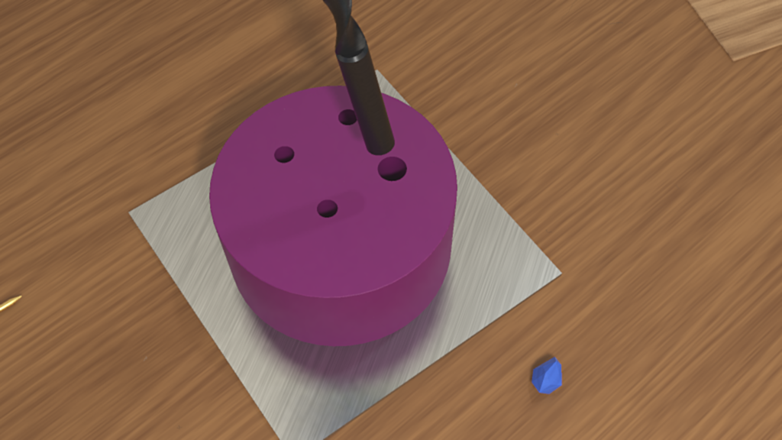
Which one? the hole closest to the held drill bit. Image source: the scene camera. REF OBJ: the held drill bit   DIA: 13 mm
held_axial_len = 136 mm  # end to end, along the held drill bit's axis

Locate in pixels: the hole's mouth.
(392, 168)
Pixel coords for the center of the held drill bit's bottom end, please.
(380, 145)
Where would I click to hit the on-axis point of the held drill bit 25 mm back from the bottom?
(369, 108)
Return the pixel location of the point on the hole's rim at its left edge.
(377, 169)
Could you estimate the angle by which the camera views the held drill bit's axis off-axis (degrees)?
40
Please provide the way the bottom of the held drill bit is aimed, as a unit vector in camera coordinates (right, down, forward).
[0.19, 0.55, 0.82]
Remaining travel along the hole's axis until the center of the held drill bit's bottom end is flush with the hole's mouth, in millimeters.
32 mm
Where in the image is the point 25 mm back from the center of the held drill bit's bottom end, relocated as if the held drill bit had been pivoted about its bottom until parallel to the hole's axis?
(379, 111)
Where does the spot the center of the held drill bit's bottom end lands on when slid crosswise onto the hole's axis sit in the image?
(391, 129)
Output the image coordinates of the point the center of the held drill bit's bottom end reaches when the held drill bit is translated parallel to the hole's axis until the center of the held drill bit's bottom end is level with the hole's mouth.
(382, 183)
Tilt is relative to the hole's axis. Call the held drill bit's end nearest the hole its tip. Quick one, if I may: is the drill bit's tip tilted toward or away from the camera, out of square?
Toward
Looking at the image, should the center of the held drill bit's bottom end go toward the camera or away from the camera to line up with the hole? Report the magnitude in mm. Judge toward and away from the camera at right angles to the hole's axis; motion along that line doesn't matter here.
8 mm away
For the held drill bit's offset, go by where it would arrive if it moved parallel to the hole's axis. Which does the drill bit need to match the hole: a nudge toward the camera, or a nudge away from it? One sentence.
It needs a nudge away from the camera.
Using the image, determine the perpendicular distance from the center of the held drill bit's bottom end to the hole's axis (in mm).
10
